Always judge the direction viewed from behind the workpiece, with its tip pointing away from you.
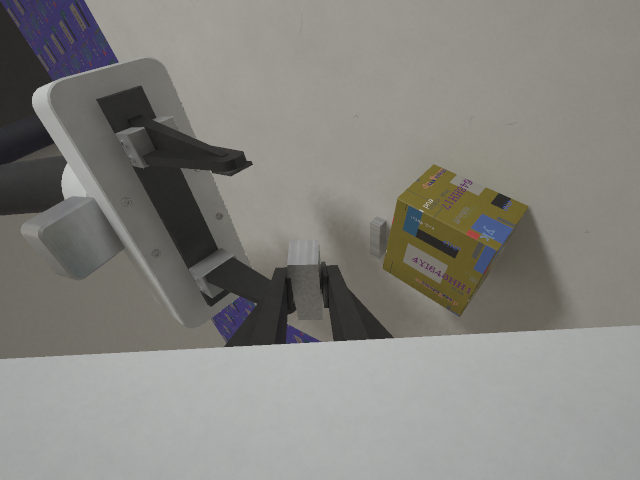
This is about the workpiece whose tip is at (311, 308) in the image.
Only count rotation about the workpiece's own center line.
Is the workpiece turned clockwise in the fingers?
Yes
